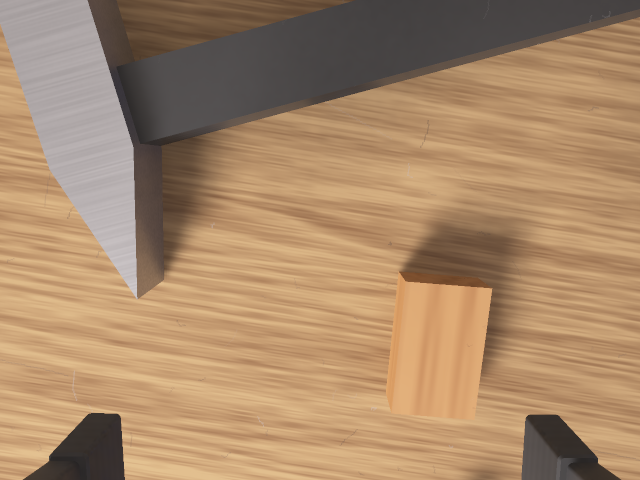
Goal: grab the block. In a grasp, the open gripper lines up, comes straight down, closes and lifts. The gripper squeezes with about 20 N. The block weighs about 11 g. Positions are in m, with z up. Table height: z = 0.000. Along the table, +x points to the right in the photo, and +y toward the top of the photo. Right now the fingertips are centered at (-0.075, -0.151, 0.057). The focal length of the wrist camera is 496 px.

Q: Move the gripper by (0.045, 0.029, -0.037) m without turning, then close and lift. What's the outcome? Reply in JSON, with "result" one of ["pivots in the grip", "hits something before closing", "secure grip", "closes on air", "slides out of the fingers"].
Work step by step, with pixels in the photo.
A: Open fingertips: (313, 299) and (627, 299)
Their height above the table: 0.020 m
Way in: clear.
Between the pads: nothing. They close 0.005 m short of it.
Answer: {"result": "closes on air"}
